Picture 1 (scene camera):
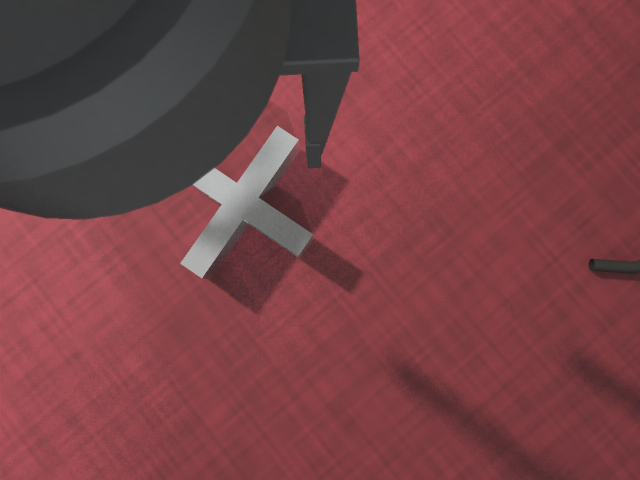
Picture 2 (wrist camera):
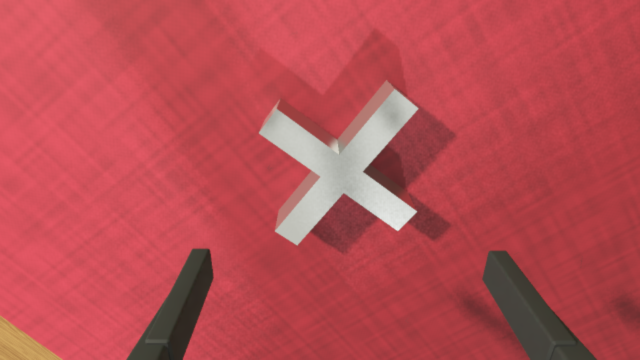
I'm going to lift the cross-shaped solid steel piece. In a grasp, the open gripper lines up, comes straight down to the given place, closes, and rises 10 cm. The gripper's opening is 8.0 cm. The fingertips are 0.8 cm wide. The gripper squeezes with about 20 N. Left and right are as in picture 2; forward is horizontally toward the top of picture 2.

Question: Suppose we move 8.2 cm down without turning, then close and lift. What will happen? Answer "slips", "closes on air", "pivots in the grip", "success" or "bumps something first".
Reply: success

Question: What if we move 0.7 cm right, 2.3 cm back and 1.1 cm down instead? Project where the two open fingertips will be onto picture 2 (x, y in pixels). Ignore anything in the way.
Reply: [247, 298] and [480, 299]

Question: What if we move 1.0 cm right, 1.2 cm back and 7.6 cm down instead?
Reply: [274, 188] and [439, 189]

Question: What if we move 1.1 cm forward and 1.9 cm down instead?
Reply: [223, 200] and [467, 202]

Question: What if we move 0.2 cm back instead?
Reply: [213, 269] and [483, 270]

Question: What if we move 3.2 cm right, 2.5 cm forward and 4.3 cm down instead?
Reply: [321, 136] and [538, 138]

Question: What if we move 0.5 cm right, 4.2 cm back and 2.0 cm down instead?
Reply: [249, 321] and [457, 322]

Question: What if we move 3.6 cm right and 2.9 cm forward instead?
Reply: [336, 171] and [639, 174]

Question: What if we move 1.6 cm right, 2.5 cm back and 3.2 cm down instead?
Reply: [281, 265] and [481, 266]
